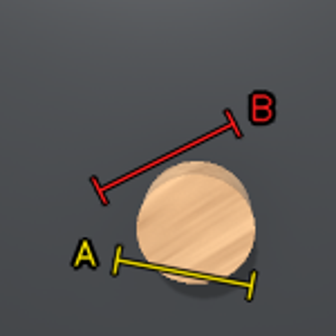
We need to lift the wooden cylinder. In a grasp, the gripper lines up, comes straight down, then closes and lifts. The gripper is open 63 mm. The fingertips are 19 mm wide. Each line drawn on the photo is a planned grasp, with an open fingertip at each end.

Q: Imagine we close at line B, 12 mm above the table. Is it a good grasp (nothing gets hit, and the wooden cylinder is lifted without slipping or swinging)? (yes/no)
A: no
